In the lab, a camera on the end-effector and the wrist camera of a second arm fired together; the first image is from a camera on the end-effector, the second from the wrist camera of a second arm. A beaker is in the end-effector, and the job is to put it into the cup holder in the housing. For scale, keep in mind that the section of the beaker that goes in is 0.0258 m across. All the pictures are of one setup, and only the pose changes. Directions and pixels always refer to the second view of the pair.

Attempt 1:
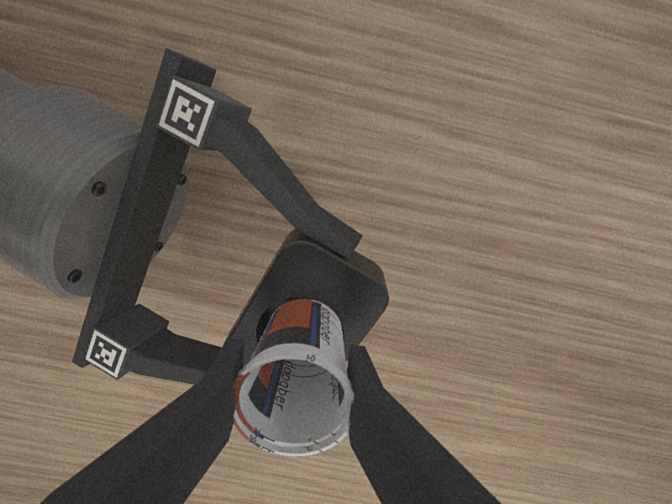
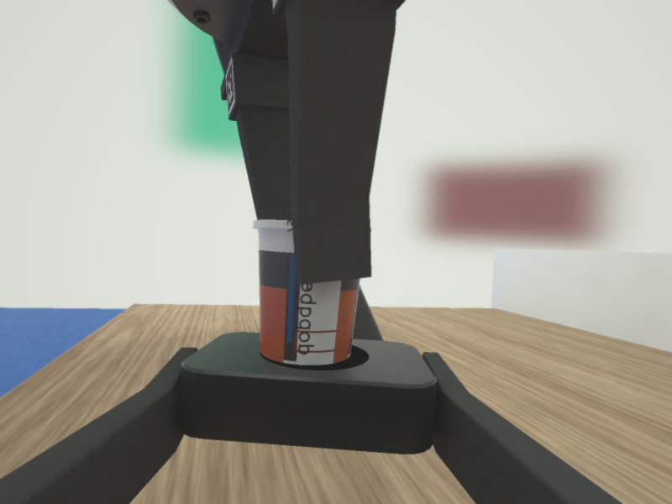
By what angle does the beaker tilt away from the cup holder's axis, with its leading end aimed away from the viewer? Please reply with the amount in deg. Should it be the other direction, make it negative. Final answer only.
0
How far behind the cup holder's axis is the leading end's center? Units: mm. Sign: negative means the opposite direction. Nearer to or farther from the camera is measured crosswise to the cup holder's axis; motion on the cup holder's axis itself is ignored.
0.8
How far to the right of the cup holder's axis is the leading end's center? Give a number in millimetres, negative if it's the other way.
-2.7
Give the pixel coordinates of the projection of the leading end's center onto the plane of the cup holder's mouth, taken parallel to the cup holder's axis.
[305, 351]
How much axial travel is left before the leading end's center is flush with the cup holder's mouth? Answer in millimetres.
0.1 mm

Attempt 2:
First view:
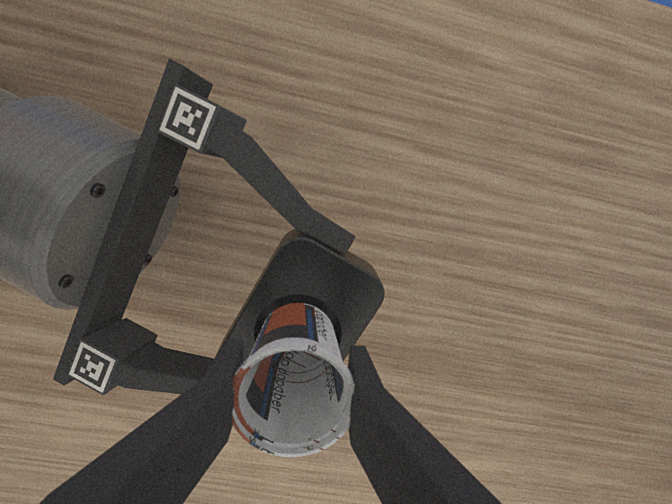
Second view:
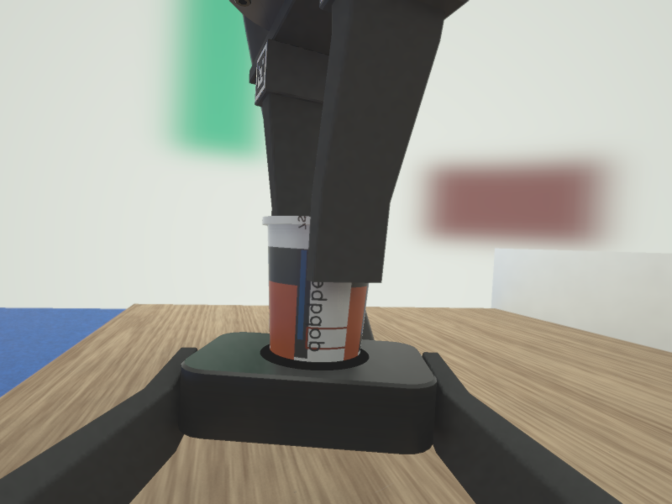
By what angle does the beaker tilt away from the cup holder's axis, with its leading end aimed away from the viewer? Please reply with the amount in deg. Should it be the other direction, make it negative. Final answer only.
0
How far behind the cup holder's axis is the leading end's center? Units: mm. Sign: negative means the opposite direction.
0.0
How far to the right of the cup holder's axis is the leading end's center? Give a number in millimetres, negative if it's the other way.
0.0
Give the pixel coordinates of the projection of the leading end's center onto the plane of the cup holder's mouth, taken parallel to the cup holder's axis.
[315, 352]
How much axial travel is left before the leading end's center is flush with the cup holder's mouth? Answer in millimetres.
1.3 mm

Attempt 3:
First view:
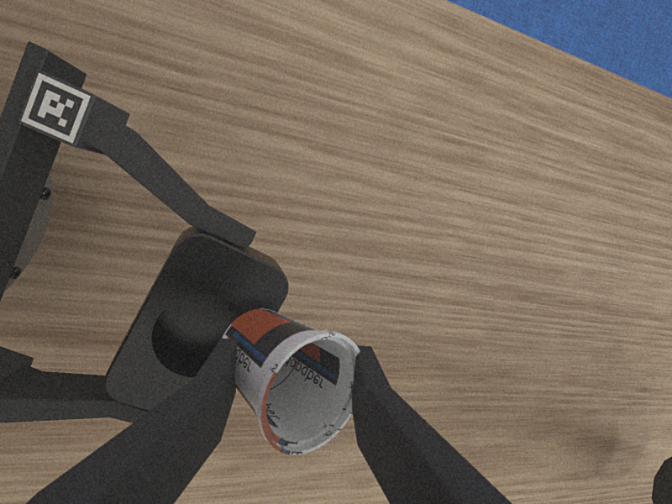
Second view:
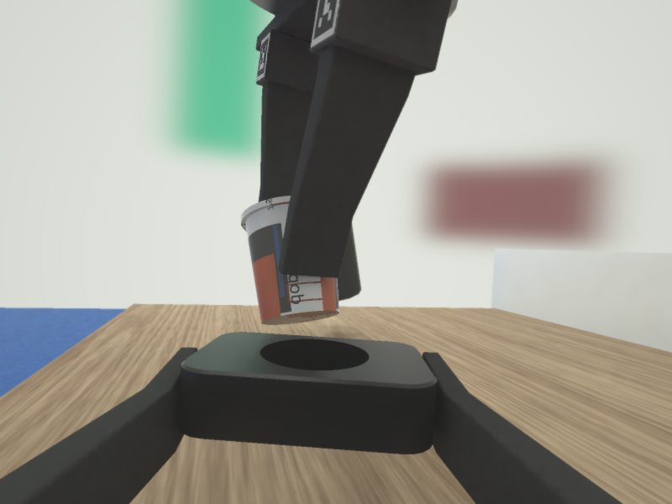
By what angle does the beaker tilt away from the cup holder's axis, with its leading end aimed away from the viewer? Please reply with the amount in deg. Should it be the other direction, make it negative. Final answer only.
-18
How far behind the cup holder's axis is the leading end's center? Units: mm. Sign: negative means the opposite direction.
16.8
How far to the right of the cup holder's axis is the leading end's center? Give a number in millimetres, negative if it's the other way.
-4.9
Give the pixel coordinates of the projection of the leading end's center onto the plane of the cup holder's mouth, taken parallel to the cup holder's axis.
[299, 337]
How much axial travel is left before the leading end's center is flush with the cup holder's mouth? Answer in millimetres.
6.4 mm

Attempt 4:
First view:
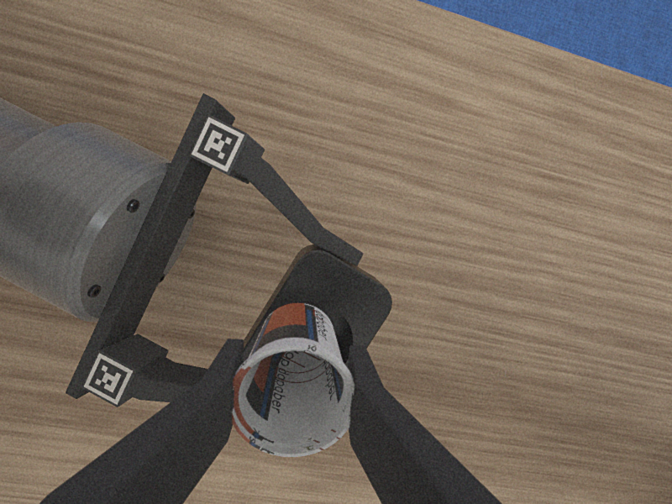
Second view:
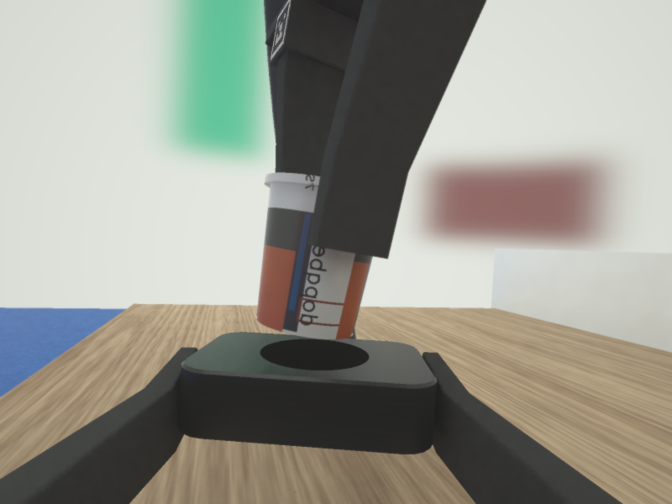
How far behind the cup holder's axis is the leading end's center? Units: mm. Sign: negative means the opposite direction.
-8.0
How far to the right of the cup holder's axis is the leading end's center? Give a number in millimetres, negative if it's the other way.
-3.1
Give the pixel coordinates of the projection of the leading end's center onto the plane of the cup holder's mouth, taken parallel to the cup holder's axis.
[303, 360]
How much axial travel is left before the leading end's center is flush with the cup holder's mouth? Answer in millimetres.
9.6 mm

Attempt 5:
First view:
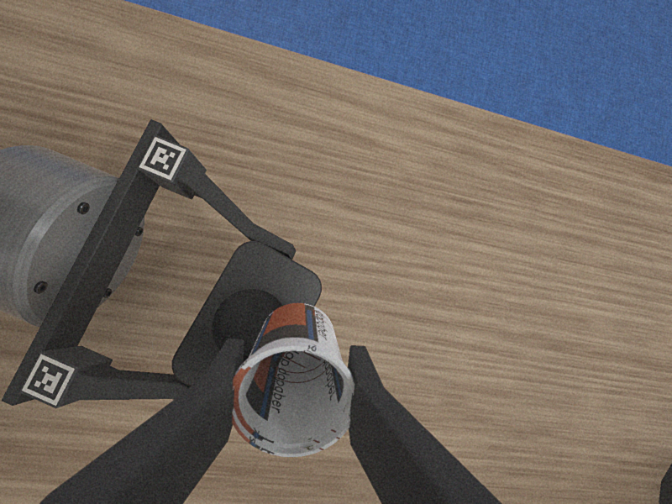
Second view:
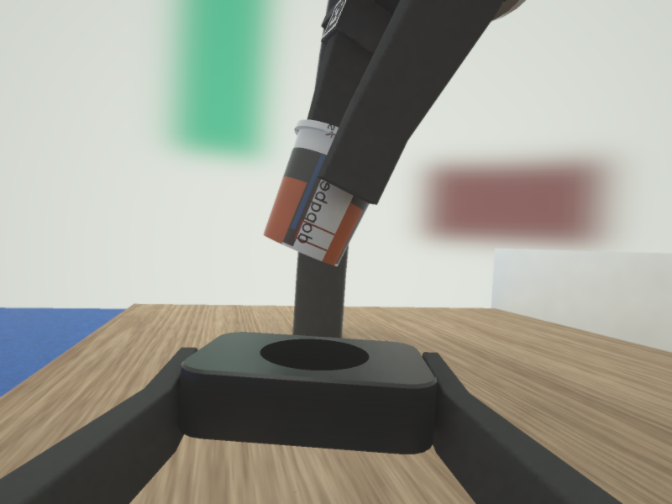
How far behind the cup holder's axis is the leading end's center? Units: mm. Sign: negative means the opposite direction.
14.8
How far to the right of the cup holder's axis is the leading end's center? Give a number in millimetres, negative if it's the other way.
-6.1
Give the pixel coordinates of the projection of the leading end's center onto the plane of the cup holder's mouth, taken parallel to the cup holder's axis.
[295, 338]
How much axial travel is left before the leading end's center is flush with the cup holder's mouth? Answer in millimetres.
28.7 mm
